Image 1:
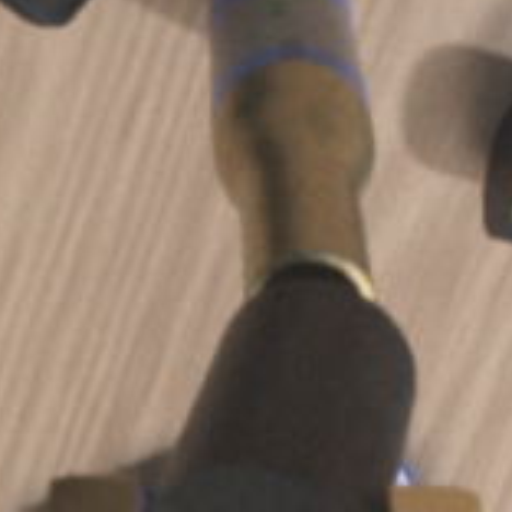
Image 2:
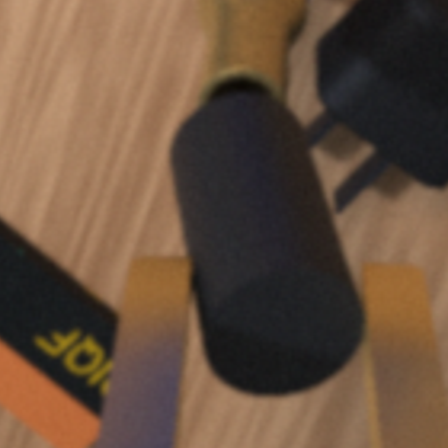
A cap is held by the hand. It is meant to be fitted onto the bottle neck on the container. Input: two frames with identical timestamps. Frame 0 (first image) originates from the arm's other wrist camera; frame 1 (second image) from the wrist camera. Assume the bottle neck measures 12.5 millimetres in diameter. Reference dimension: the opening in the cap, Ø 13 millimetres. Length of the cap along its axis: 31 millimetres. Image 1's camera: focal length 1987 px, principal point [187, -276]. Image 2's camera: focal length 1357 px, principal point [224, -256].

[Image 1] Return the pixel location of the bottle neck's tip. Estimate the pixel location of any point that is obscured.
[310, 308]
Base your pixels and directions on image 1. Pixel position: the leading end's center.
[317, 371]
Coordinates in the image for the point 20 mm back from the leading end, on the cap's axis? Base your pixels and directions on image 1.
[277, 494]
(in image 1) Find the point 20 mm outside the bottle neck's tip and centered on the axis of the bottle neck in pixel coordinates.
[324, 441]
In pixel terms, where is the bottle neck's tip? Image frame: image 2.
[242, 109]
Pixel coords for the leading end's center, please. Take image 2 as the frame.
[237, 149]
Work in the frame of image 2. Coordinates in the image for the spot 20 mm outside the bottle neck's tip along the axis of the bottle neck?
[232, 197]
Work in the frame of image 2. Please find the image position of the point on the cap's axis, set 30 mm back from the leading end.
[282, 324]
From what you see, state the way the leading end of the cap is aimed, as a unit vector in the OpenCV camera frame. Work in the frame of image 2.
[-0.15, -0.37, 0.92]
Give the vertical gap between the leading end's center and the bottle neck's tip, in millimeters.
9.8 mm
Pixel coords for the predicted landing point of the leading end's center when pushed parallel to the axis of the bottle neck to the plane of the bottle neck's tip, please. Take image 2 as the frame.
[242, 109]
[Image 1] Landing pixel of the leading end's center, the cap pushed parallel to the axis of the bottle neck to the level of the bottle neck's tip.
[310, 309]
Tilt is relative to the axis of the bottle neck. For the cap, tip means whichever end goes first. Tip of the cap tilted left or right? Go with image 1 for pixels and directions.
Right
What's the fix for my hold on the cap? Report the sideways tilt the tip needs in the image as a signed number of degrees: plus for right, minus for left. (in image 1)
-12°
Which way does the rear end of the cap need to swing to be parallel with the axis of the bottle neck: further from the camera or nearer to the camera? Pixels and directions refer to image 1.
further
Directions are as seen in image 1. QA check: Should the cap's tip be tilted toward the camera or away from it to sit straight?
The tip should be tilted 7° toward the camera.
